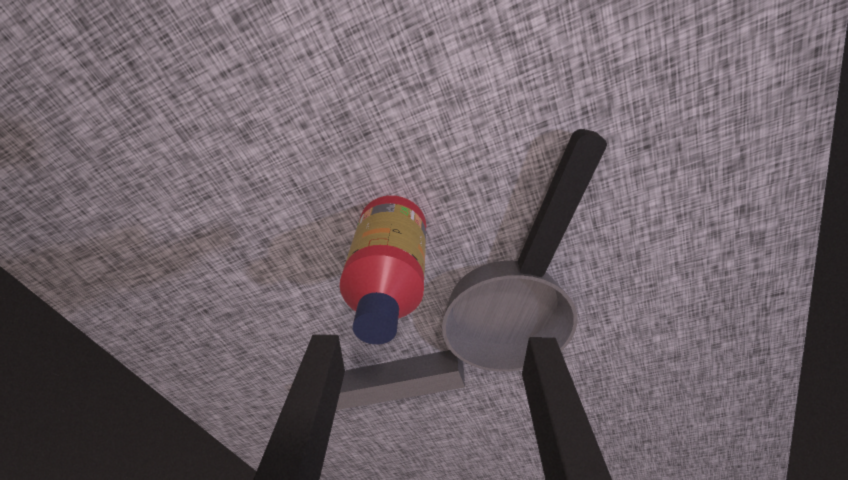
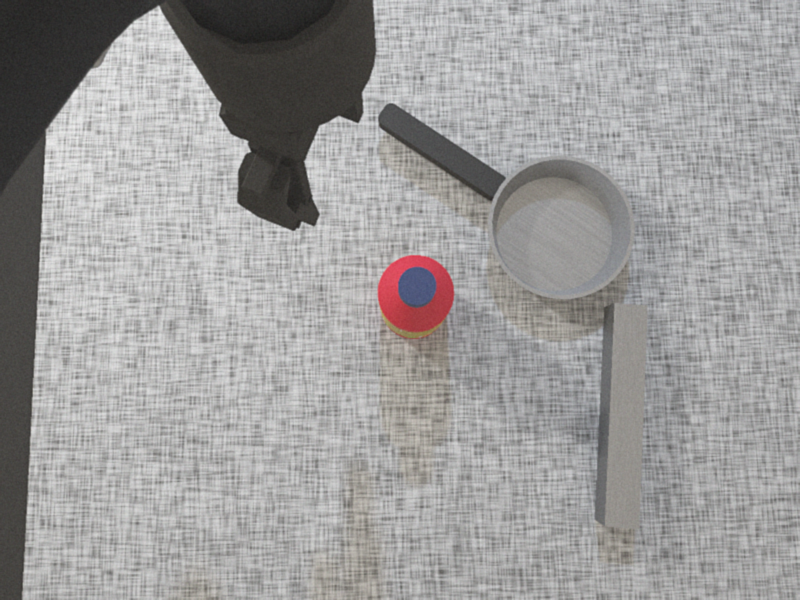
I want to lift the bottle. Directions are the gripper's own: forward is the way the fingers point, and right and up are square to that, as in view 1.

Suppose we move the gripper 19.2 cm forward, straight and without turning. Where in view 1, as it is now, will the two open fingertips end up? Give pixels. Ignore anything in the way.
(393, 150) and (475, 150)

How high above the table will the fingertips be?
2.1 cm

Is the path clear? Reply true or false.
true

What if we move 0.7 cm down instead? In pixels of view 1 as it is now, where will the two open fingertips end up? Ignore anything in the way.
(344, 367) and (522, 370)

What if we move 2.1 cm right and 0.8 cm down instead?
(405, 370) and (584, 372)

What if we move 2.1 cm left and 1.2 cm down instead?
(287, 377) and (460, 380)

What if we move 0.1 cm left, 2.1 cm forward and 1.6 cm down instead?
(355, 340) and (507, 342)

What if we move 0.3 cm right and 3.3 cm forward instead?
(364, 289) and (515, 290)

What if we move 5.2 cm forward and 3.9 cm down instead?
(372, 324) and (494, 326)

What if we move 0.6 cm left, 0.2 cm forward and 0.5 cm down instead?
(329, 358) and (505, 361)

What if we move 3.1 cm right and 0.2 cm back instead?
(433, 361) and (621, 363)
